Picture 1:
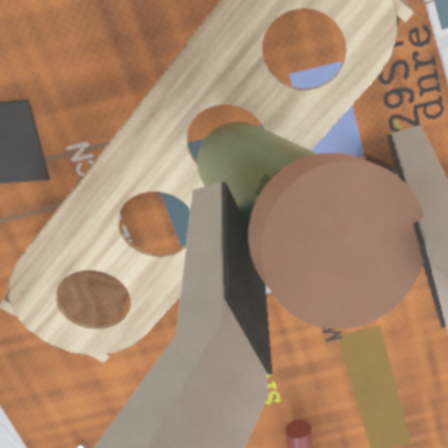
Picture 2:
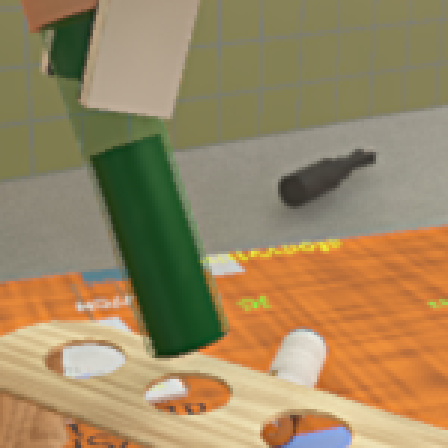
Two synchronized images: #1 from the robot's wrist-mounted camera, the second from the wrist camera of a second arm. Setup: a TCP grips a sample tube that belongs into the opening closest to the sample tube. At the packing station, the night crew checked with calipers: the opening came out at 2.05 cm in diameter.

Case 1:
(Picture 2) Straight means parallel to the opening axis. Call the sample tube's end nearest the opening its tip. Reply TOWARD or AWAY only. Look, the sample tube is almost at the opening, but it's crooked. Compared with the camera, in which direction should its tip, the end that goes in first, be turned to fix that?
AWAY
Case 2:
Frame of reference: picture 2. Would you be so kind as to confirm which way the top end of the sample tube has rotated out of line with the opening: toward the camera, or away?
Away
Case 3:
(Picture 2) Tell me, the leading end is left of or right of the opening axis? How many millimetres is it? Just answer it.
0 mm
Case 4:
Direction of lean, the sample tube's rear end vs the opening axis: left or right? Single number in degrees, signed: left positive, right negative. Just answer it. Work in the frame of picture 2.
+17.7
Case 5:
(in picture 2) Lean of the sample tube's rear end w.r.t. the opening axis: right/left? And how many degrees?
17.7° left
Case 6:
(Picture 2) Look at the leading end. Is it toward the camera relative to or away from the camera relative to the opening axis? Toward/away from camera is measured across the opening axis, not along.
away
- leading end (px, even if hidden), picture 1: (237, 161)
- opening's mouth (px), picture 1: (227, 142)
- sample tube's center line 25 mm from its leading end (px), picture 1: (258, 177)
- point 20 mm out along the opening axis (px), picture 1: (221, 176)
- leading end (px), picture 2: (190, 344)
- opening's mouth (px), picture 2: (188, 392)
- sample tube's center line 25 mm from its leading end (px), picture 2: (156, 242)
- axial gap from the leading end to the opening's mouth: 11 mm
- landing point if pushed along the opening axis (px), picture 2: (190, 385)
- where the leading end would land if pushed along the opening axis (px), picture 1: (239, 144)
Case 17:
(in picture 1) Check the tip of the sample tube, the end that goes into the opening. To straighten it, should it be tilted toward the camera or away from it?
Toward the camera
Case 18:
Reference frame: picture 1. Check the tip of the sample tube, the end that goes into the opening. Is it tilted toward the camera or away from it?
Away from it
